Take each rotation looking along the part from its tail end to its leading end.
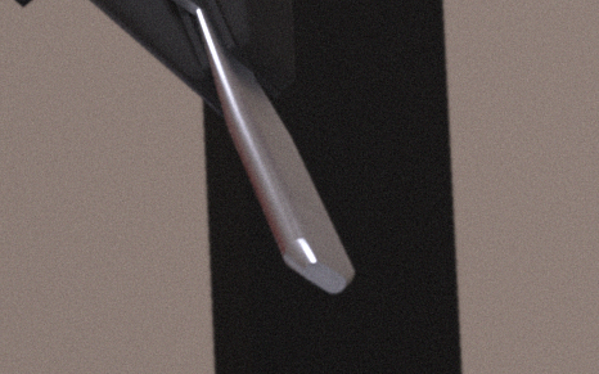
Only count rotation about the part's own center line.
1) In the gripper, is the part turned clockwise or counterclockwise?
Clockwise
